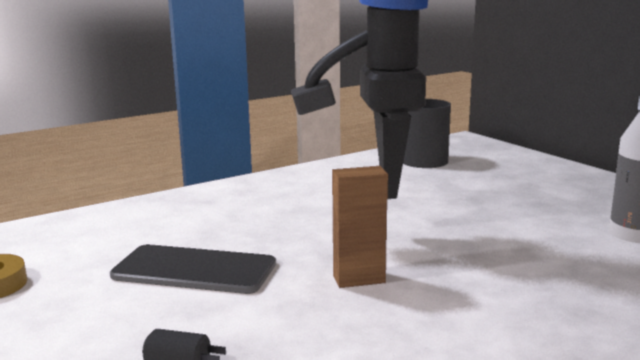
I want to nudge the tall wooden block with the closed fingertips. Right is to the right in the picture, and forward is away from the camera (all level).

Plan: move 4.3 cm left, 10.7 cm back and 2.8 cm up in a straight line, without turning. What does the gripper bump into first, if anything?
The tall wooden block
